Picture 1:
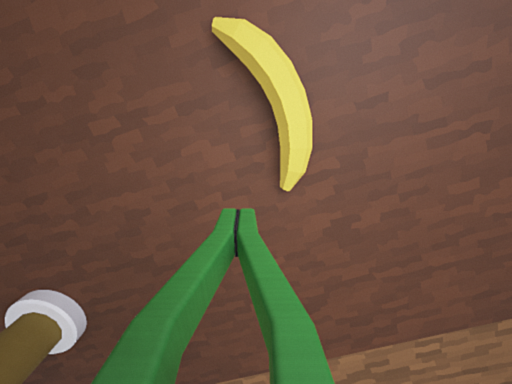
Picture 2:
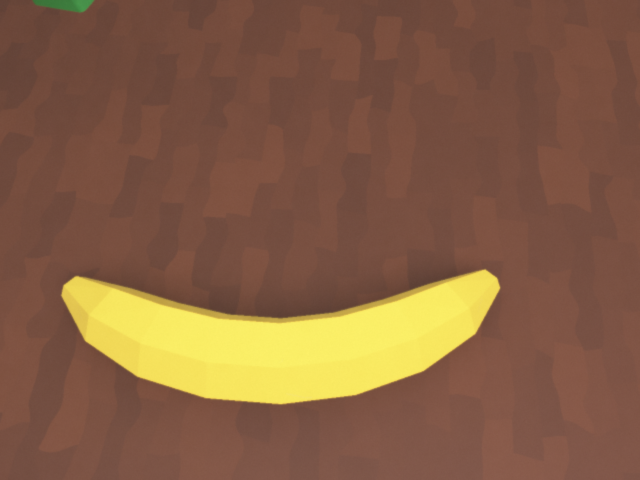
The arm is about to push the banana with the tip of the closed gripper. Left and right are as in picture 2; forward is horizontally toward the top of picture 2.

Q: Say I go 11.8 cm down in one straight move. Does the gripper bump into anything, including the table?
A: No.
